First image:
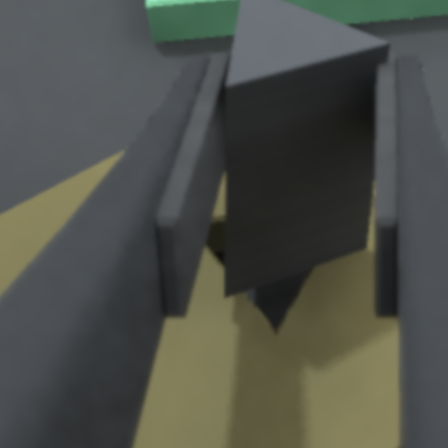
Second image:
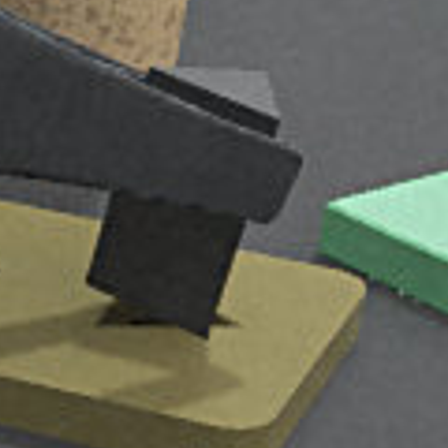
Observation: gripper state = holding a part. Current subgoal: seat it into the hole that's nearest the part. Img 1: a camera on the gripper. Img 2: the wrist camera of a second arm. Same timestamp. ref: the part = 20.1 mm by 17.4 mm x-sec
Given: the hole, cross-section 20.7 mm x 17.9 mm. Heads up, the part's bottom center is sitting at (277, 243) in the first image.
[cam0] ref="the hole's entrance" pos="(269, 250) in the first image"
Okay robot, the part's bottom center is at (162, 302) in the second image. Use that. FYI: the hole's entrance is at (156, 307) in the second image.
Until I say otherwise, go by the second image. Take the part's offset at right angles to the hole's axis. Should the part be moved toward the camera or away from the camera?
away from the camera
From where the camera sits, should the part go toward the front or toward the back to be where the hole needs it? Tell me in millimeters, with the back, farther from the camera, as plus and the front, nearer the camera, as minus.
+1 mm
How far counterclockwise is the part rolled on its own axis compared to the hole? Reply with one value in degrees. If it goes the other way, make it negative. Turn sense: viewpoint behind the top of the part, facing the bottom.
-38
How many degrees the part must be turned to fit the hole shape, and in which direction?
38° counterclockwise
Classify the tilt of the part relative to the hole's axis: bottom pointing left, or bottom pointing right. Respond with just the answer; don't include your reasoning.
Left
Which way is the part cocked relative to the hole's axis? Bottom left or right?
Left
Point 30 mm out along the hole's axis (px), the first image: (250, 90)
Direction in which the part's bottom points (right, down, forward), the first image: [-0.09, 0.79, 0.60]
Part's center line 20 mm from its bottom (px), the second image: (204, 172)
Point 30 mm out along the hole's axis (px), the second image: (179, 104)
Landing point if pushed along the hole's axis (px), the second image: (161, 309)
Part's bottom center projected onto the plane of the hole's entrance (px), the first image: (277, 248)
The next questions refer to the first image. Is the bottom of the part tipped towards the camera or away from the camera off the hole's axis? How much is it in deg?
8 degrees towards
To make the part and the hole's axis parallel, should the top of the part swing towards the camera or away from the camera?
Towards
